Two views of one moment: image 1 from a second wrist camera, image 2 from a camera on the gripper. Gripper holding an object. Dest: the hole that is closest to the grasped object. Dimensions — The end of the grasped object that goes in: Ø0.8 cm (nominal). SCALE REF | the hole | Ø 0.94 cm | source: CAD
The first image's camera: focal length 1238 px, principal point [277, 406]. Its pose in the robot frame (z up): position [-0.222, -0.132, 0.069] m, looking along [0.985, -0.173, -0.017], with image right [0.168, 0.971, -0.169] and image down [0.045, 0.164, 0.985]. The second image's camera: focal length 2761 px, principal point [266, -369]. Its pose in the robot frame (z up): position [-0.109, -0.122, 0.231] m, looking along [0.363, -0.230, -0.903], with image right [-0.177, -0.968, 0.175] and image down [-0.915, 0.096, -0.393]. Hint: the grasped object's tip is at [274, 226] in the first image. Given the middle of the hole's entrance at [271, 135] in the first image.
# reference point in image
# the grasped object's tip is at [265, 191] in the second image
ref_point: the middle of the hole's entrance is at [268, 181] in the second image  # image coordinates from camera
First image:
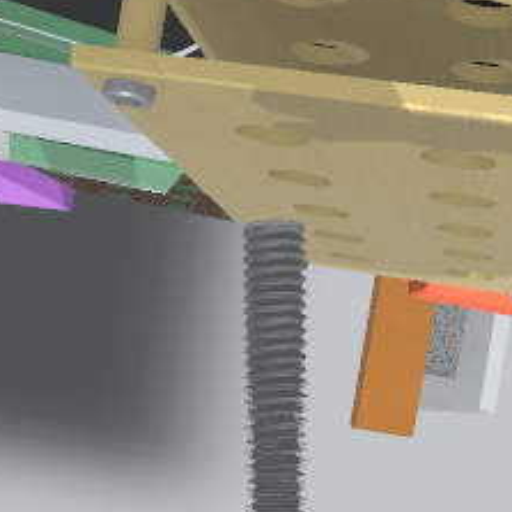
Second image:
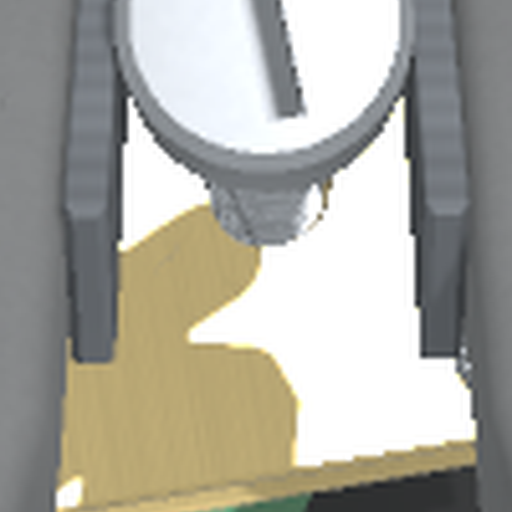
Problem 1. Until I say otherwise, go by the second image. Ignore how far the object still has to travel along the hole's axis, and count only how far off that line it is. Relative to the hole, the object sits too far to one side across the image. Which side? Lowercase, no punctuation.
left
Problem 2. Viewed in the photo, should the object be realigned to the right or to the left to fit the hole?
Right
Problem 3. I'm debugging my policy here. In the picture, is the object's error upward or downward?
Downward
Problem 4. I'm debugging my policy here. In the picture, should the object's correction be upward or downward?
Upward
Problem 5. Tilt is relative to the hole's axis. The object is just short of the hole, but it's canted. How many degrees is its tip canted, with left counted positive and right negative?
-10.1°
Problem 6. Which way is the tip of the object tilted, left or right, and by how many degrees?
Right, 10.1 degrees
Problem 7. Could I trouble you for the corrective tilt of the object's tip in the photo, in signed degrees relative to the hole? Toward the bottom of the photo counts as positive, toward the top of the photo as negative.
+3.0°
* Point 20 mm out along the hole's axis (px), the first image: [244, 293]
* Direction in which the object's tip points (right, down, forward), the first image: [-0.01, -1.00, 0.07]
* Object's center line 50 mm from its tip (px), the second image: [264, 37]
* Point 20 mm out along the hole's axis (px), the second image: [321, 118]
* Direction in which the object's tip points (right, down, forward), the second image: [0.00, 0.35, 0.94]
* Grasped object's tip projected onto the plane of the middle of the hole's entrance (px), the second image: [238, 224]
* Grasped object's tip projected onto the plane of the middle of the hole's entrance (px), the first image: [290, 132]
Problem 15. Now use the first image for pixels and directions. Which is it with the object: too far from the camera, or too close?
Too close to the camera, 3.3 mm.
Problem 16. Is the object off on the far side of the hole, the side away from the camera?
No
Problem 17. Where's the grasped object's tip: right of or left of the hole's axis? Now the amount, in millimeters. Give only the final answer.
Right, 2.2 mm
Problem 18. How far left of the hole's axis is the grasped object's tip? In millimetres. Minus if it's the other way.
-2.2
